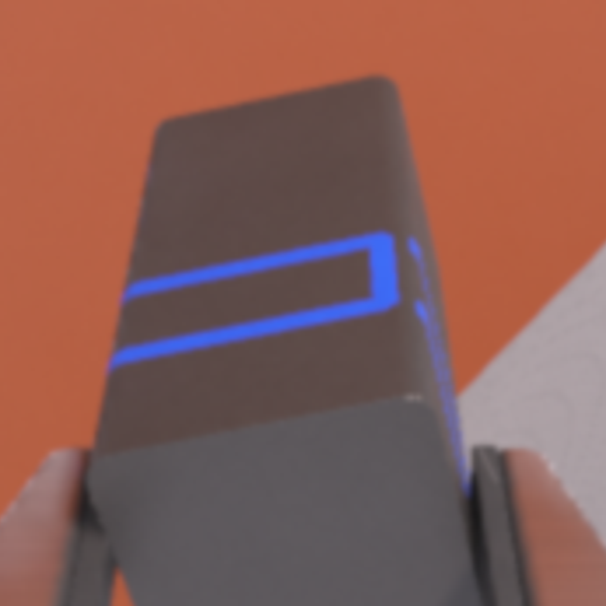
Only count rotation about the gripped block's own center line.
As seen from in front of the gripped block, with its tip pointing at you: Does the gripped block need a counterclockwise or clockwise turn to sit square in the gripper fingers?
Counterclockwise

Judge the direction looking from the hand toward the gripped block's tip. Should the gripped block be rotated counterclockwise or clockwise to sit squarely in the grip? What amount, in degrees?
14° clockwise

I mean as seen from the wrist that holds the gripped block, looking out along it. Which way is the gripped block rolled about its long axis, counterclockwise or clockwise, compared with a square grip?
Counterclockwise
